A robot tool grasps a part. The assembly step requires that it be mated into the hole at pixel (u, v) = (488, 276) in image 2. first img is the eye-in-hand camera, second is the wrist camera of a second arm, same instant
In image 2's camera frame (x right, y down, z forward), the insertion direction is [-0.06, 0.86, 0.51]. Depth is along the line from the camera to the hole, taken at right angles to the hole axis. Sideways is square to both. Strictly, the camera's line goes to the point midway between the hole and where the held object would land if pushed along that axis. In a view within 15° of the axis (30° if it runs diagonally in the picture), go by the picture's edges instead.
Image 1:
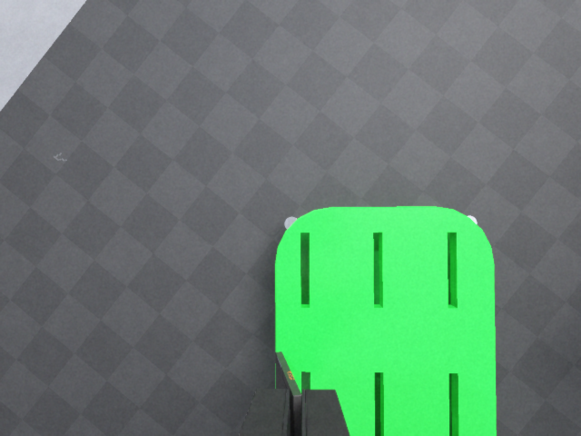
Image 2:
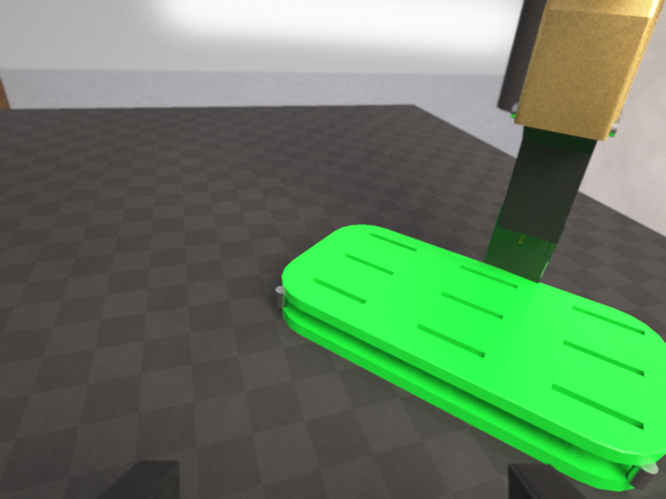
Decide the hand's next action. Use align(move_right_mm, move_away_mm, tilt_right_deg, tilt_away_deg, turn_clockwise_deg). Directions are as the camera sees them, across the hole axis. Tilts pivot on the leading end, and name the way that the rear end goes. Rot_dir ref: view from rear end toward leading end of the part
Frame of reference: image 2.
align(-8.0, -8.0, -2, 12, 0)
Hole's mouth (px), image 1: [305, 409]
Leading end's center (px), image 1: [279, 389]
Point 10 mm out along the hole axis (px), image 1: [306, 428]
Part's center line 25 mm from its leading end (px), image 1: [292, 431]
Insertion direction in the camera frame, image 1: [0.03, 0.01, 1.00]
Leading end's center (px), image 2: [510, 271]
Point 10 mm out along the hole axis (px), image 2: [493, 257]
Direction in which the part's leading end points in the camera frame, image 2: [0.00, 0.73, 0.68]
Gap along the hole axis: 1 mm
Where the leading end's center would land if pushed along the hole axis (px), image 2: [509, 273]
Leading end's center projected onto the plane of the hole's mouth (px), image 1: [279, 387]
